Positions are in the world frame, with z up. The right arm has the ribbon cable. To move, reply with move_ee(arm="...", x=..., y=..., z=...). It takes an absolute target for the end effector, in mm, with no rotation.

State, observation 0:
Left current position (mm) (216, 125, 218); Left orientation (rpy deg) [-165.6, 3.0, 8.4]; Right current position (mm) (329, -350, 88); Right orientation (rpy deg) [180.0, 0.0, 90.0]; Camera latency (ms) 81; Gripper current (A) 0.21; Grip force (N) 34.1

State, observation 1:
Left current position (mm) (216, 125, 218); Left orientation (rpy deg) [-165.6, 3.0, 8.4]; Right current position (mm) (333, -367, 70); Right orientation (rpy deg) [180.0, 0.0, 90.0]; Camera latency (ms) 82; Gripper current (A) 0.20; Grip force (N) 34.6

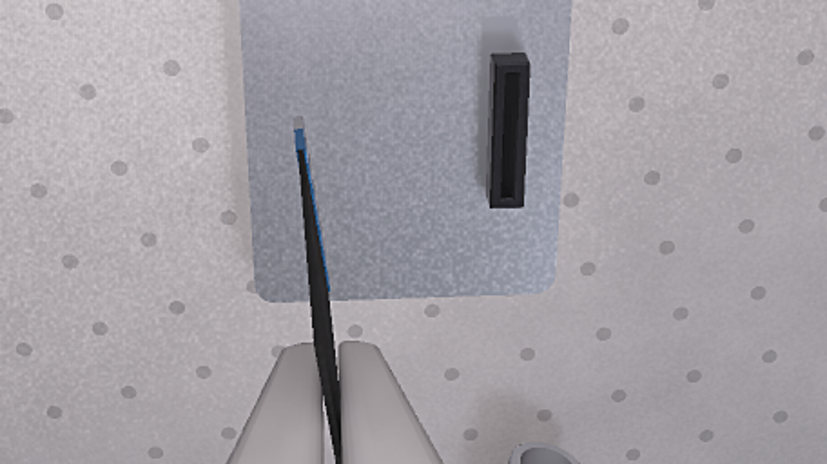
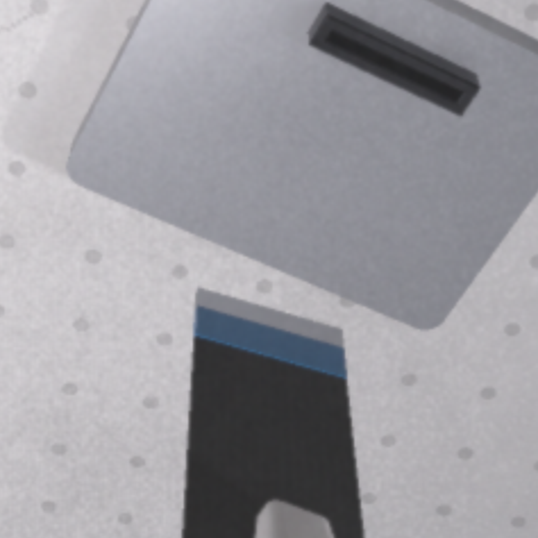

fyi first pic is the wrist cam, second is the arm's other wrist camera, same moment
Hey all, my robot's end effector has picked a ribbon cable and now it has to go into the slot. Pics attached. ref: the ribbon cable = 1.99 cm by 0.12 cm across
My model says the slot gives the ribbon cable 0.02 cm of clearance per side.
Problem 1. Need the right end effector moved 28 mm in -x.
move_ee(arm="right", x=305, y=-367, z=70)
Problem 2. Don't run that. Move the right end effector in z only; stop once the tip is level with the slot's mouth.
move_ee(arm="right", x=333, y=-367, z=49)
